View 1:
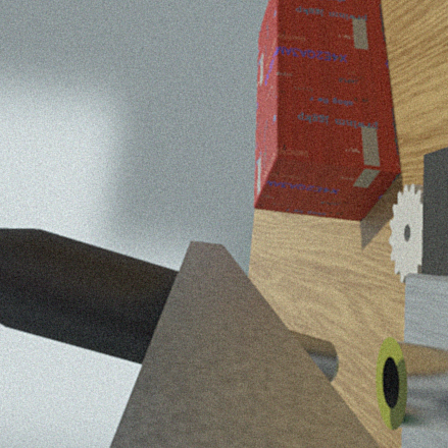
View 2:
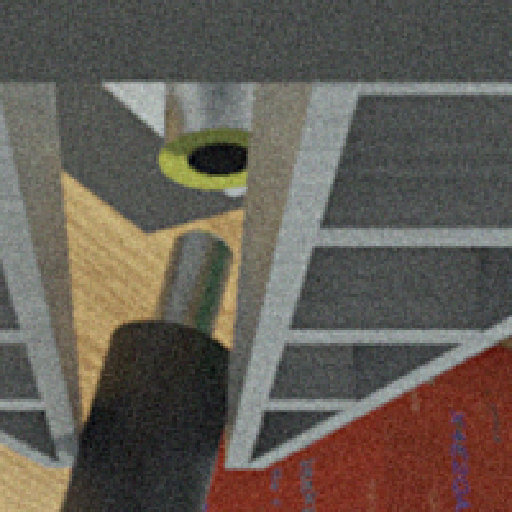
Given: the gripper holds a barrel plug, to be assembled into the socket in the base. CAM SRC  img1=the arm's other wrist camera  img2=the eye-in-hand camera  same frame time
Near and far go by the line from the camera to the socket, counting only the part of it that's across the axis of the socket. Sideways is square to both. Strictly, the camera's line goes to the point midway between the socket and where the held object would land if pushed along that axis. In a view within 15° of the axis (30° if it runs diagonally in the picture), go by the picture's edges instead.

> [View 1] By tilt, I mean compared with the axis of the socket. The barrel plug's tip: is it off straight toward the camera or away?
Away, by 13°.

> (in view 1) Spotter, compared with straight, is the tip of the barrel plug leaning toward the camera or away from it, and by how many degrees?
Away from the camera, 13°

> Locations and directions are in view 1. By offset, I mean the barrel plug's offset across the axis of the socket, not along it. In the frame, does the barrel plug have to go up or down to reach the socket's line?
It has to go down in the frame.

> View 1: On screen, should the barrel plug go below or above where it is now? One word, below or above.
below

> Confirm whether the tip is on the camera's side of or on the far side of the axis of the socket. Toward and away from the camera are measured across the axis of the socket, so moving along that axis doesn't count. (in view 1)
camera's side

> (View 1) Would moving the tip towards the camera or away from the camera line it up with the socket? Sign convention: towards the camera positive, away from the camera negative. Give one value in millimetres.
-0.8

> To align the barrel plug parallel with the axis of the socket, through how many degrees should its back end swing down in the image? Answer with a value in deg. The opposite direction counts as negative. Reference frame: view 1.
8
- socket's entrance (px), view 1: (390, 382)
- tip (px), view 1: (331, 366)
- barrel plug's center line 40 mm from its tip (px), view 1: (18, 275)
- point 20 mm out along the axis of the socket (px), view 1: (232, 364)
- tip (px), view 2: (206, 242)
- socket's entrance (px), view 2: (220, 159)
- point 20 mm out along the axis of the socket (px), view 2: (222, 375)
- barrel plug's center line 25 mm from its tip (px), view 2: (132, 506)
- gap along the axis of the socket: 7.8 mm
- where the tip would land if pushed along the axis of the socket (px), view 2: (205, 159)
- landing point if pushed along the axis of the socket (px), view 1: (392, 373)
